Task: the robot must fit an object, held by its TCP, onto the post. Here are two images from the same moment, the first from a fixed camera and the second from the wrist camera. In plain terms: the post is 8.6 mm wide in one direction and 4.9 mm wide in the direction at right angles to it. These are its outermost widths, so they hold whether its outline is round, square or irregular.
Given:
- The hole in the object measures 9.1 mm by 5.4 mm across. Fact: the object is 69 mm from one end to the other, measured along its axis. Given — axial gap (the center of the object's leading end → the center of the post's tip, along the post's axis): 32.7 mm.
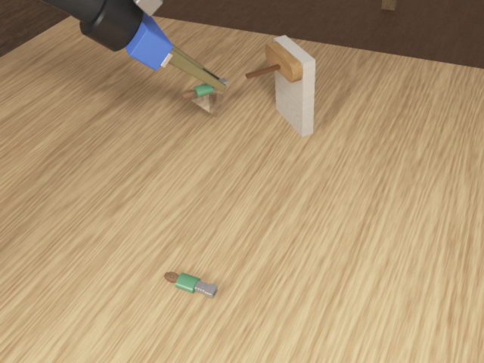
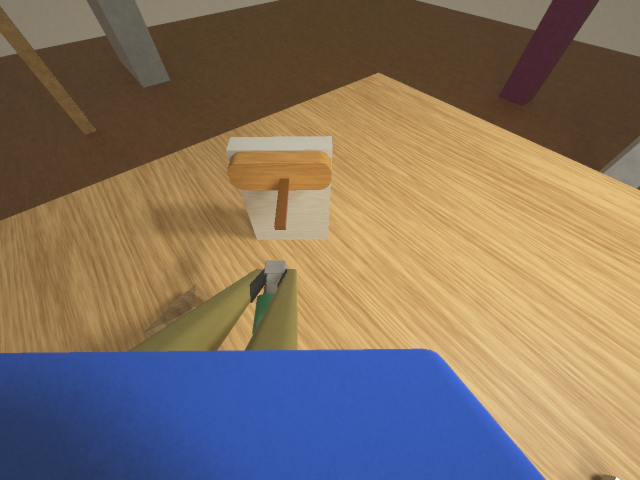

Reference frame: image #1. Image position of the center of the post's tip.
[246, 76]

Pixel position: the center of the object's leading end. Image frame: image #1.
[226, 82]

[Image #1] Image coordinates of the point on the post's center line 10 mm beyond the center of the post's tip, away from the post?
[240, 78]

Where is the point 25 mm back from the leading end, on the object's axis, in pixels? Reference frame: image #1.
[210, 87]

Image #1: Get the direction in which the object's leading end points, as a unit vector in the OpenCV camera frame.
[0.91, -0.33, 0.24]

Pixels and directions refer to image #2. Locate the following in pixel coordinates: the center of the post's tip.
[280, 228]

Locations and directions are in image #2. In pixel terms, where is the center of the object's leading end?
[276, 264]

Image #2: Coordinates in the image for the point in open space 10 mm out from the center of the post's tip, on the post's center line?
[279, 238]

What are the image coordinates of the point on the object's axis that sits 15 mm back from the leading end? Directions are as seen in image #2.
[274, 283]

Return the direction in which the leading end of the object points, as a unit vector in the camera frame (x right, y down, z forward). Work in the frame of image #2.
[-0.01, -0.83, 0.56]

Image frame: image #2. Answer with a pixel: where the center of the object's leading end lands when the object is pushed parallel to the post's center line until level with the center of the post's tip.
[280, 228]

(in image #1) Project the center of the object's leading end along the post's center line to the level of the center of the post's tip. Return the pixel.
[246, 76]

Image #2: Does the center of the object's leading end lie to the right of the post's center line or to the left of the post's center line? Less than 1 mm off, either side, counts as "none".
none

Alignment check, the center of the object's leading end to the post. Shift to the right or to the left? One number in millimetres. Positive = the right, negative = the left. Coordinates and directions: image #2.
0.0
